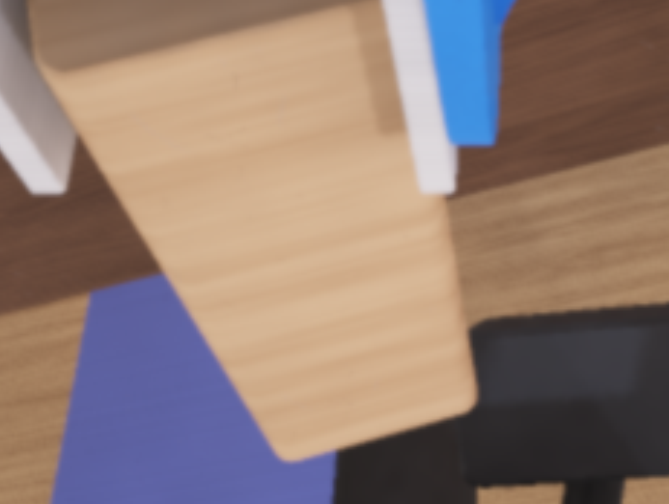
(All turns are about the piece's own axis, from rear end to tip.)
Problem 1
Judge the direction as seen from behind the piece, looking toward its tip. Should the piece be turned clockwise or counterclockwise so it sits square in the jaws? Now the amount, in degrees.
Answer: 17° clockwise
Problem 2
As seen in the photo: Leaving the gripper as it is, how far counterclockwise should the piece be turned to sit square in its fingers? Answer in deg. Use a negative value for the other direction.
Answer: -17
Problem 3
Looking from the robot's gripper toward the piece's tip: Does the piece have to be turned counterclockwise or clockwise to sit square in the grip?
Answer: Clockwise
